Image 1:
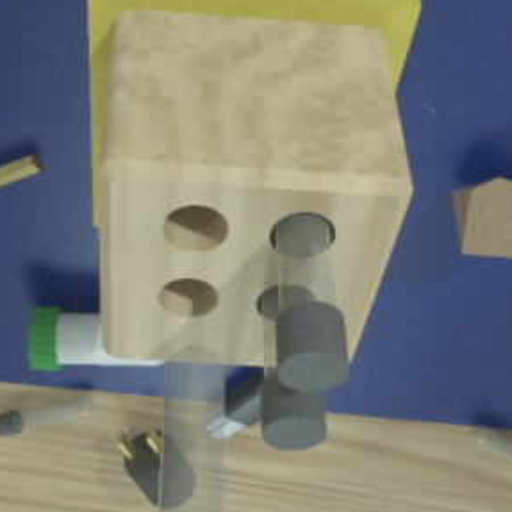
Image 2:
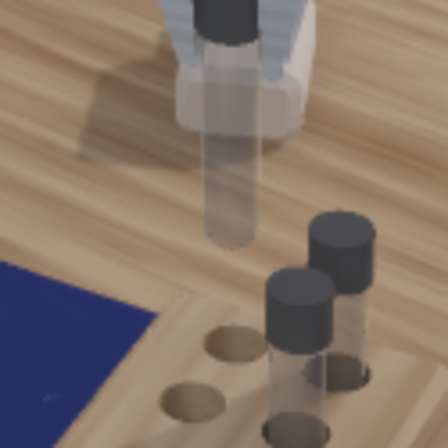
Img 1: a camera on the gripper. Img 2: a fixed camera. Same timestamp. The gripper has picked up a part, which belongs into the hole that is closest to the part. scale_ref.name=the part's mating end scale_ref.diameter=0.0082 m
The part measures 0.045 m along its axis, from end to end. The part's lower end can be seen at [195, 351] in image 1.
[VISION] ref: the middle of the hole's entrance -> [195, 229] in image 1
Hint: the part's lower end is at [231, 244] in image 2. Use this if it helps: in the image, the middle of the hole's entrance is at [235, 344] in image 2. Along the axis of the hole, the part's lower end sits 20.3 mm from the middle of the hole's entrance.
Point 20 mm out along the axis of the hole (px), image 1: [193, 333]
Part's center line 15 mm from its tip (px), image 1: [192, 444]
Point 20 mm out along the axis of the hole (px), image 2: [237, 232]
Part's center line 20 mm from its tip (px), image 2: [231, 129]
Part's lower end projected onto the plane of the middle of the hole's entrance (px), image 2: [228, 358]
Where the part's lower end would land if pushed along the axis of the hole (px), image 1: [196, 246]

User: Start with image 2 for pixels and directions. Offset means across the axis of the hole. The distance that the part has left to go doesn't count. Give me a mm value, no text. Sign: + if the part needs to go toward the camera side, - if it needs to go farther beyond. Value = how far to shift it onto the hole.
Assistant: -4

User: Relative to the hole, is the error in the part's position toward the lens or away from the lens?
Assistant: Toward the lens

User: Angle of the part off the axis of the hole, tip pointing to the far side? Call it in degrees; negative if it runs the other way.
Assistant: 0

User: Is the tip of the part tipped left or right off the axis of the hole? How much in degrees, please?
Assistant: 1 degree right

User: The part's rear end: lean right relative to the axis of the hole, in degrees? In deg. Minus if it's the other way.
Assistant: -1

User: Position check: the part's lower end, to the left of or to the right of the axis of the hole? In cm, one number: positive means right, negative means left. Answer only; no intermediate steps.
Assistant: -0.1

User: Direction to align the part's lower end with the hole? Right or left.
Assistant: Right
